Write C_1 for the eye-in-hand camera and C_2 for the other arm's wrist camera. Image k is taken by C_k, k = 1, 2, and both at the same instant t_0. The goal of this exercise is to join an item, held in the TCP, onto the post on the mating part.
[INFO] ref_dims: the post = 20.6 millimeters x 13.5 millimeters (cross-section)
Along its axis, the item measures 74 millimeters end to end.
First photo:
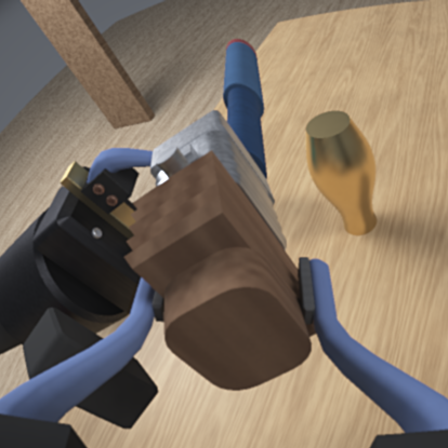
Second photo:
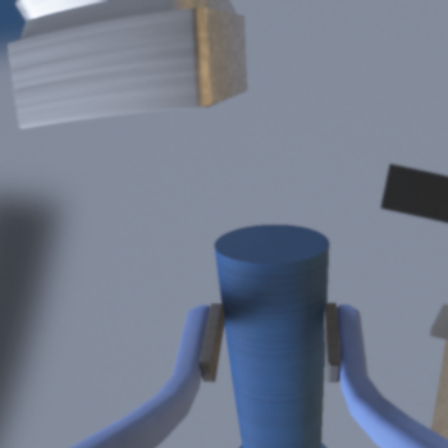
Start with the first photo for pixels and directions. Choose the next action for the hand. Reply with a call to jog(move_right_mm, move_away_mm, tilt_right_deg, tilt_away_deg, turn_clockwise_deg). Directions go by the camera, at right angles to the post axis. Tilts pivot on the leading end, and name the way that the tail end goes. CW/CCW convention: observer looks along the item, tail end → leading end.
jog(12.4, 16.8, -6, 7, -6)

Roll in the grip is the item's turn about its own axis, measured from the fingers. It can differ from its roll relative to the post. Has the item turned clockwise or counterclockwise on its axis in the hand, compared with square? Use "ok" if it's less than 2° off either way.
Counterclockwise
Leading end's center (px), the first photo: [211, 167]
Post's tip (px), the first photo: [246, 168]
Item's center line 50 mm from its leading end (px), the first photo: [227, 263]
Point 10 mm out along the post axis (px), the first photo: [247, 183]
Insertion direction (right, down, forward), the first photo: [-0.03, -0.72, 0.69]
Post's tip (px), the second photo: [271, 242]
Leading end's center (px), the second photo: [137, 105]
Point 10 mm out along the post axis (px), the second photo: [269, 192]
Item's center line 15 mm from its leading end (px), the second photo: [130, 14]
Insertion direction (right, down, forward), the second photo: [0.00, 0.76, 0.65]
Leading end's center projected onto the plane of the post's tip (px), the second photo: [159, 242]
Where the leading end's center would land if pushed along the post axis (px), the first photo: [214, 130]
